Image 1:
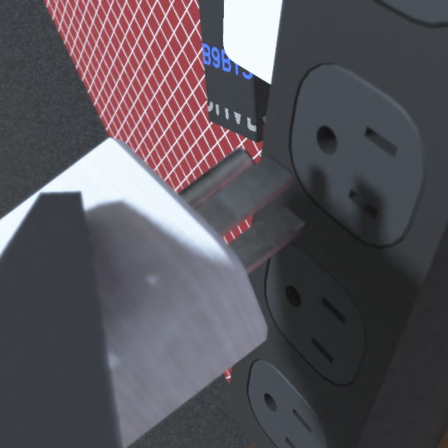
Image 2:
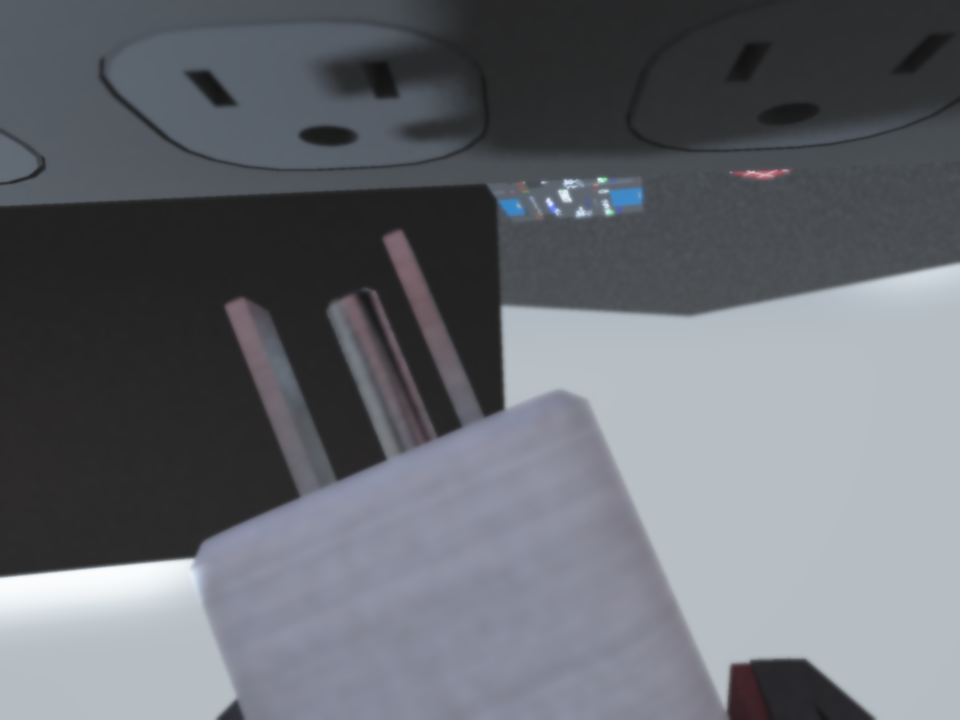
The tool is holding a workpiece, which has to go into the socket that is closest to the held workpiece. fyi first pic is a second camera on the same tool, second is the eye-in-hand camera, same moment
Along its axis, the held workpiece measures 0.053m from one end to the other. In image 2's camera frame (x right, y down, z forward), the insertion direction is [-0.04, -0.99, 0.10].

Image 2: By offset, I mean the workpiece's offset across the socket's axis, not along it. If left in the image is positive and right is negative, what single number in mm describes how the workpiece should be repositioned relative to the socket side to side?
+1.5 mm
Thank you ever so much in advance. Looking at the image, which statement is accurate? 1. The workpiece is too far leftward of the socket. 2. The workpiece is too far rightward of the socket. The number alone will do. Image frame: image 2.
2
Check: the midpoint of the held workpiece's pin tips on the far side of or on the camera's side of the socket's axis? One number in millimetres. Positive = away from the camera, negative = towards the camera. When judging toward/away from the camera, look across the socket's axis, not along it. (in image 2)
3.7
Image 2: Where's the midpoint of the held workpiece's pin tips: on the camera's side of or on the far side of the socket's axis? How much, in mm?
3.7 mm to the far side
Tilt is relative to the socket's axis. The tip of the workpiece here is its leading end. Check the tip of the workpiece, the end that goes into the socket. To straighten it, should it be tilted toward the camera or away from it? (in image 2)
Toward the camera
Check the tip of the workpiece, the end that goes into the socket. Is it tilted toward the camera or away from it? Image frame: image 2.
Away from it
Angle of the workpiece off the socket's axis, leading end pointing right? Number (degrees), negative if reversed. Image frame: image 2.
-20.3
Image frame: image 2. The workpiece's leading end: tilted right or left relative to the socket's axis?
left
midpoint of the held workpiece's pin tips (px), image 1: (269, 175)
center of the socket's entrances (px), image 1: (350, 158)
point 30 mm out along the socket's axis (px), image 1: (199, 220)
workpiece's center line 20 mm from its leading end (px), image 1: (173, 248)
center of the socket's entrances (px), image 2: (312, 111)
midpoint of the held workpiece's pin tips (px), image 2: (335, 284)
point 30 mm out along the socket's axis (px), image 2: (320, 486)
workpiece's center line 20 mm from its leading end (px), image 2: (427, 507)
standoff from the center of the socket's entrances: 13.5 mm
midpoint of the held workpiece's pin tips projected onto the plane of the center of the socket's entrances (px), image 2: (331, 128)
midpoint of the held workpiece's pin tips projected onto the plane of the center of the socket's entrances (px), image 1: (333, 149)
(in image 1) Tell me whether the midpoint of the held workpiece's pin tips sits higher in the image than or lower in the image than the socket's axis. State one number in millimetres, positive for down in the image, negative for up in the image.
-2.4
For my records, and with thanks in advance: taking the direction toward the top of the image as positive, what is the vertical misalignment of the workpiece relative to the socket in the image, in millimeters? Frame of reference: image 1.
+2.4 mm
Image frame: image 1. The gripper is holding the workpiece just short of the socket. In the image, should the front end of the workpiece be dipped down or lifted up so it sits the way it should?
down
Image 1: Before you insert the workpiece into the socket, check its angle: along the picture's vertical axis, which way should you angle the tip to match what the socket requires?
Down
